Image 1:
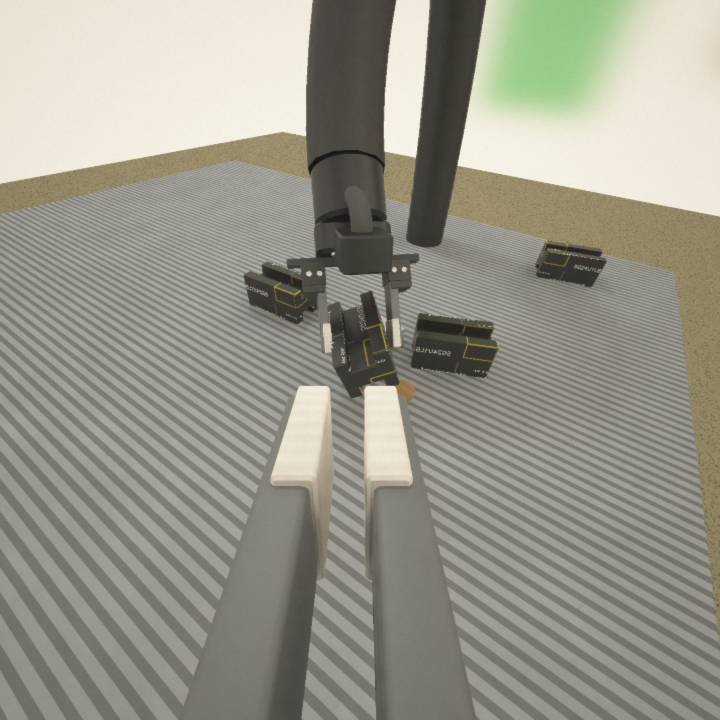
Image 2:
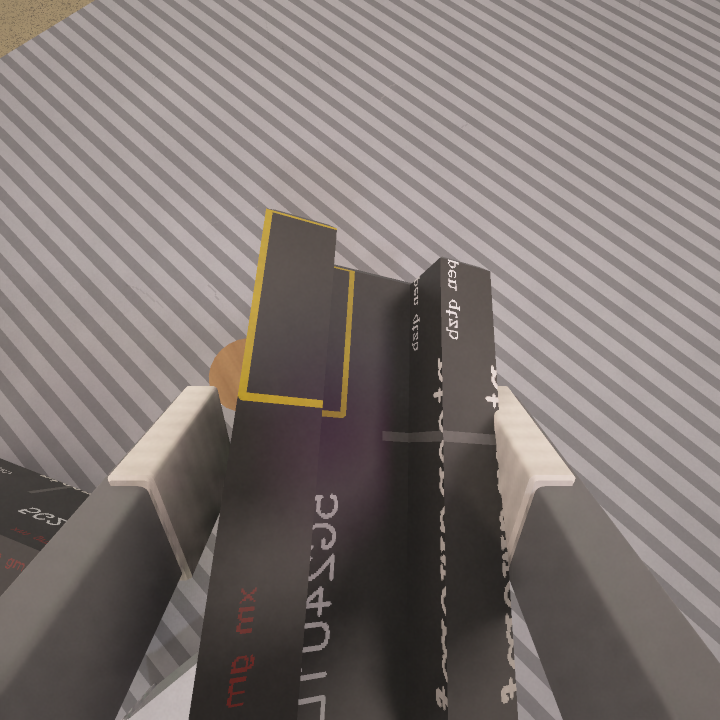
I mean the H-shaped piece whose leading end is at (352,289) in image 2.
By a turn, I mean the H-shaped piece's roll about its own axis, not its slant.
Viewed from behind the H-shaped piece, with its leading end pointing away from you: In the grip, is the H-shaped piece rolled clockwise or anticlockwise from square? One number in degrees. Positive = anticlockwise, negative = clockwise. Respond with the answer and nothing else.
-20
